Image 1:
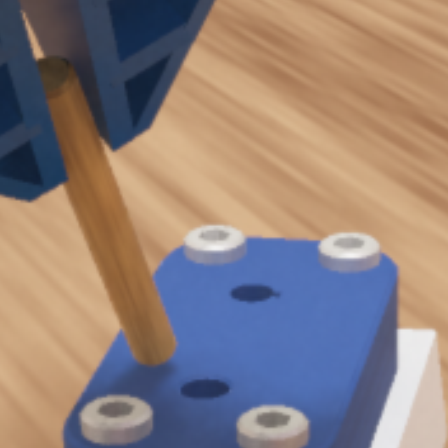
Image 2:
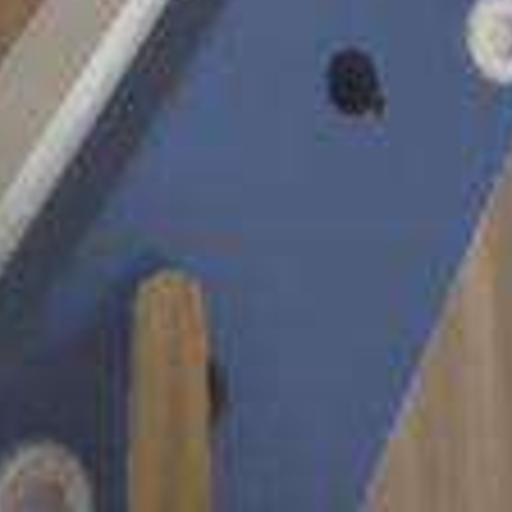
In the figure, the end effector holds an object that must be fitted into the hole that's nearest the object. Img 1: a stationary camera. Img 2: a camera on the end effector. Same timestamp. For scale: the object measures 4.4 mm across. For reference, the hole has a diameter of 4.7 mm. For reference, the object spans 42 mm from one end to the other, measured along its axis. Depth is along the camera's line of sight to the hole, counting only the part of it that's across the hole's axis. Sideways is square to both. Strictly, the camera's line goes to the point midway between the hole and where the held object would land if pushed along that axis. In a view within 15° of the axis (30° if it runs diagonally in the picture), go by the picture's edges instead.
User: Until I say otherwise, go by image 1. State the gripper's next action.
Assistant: Swing the object's tail end 10° right and 32° away from the camera, pivoting on its leading end. Shift the object 5 mm right and 4 mm towards the camera. Then push it straight in.
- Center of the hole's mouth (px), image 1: (204, 386)
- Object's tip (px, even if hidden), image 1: (154, 348)
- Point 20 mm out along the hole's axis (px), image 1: (194, 188)
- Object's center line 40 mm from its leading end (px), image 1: (52, 88)
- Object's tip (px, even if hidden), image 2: (169, 300)
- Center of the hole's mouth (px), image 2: (193, 397)
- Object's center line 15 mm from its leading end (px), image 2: (169, 497)
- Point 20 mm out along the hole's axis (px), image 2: (348, 492)
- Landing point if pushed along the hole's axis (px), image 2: (156, 294)
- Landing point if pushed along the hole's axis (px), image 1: (155, 369)
